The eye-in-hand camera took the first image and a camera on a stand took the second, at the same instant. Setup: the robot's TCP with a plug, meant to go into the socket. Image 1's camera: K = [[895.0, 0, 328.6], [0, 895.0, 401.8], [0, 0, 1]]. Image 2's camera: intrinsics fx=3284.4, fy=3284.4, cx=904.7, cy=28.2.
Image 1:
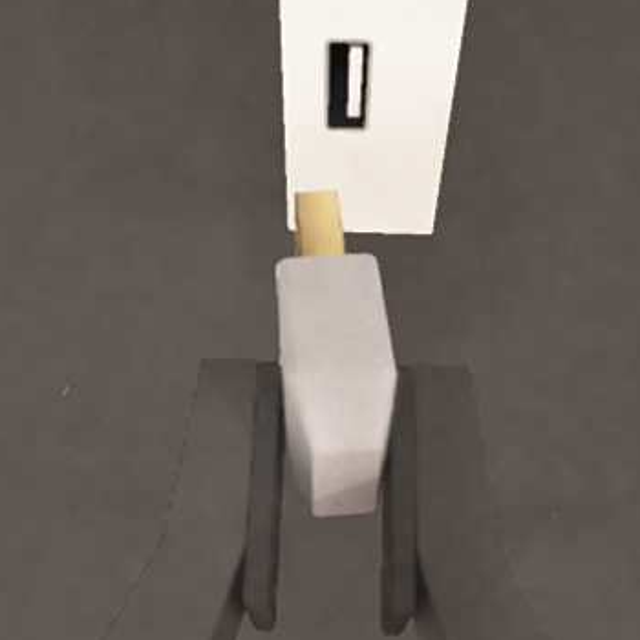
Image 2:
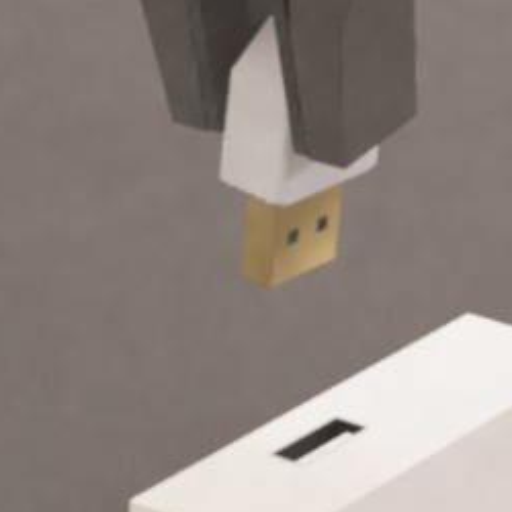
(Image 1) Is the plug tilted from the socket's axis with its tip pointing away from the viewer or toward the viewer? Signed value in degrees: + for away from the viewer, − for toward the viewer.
1
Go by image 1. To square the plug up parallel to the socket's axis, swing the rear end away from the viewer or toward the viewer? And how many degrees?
1° away
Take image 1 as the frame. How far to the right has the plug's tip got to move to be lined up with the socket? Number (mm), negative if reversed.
3.0
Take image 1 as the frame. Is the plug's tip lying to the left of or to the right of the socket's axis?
Left
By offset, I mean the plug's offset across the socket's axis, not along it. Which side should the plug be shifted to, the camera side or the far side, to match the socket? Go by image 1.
The camera side, 2.1 mm.
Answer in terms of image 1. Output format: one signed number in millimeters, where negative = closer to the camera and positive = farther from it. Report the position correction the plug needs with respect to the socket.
-2.1
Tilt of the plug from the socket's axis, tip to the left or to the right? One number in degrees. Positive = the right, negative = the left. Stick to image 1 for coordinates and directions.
-7
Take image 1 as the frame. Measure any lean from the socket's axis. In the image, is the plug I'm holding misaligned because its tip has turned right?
No
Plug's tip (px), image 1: (315, 231)
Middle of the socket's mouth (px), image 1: (347, 87)
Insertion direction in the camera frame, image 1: [0.03, -0.83, 0.56]
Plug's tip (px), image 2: (287, 267)
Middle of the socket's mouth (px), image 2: (319, 441)
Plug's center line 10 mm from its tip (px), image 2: (296, 190)
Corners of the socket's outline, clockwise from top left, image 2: (270, 454), (336, 417), (367, 427), (302, 465)
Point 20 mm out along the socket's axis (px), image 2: (319, 286)
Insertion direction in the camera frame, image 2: [-0.05, 0.95, 0.32]
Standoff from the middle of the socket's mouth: 22.3 mm
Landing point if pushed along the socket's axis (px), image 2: (288, 440)
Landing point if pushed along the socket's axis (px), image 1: (322, 101)
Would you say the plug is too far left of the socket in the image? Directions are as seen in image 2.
Yes
